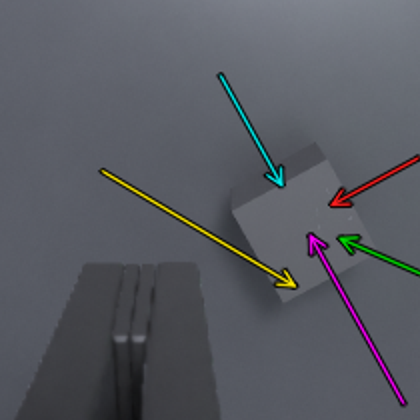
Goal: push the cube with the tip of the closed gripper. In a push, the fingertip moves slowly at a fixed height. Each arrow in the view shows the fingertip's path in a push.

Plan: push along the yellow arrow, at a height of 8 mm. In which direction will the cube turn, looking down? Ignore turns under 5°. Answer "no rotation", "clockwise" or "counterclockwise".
counterclockwise

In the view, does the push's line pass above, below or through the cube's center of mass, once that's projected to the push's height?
Below it

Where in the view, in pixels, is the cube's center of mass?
[300, 218]

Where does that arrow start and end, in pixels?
From [102, 171] to [294, 285]
